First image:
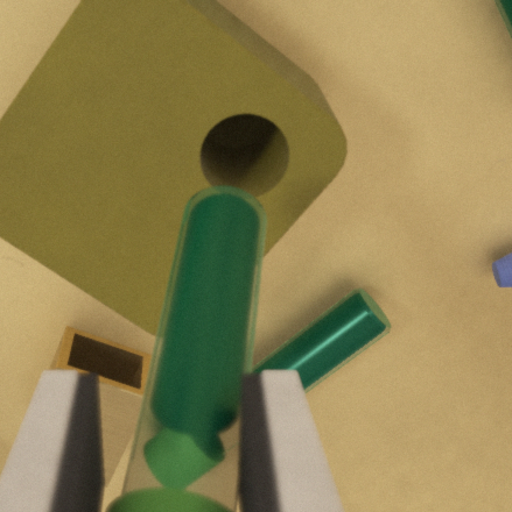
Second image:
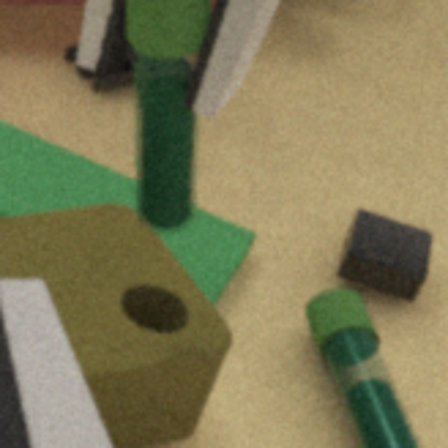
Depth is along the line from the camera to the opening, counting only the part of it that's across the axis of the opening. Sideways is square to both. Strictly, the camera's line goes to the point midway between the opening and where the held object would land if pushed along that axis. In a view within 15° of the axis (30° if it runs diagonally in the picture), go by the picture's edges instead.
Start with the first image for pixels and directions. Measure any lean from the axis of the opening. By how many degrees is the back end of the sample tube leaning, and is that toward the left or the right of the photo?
10°, toward the left.
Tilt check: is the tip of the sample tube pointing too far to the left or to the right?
right
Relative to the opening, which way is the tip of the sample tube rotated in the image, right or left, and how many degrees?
Right, 10 degrees
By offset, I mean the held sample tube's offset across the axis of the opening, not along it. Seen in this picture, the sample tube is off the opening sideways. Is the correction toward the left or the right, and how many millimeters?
Toward the right, 4.8 mm
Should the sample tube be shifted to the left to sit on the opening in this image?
No
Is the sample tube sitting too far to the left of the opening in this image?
Yes
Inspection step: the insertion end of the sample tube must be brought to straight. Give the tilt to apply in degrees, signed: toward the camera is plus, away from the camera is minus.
-15°
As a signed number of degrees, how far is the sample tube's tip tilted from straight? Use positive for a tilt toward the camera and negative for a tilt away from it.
+15°
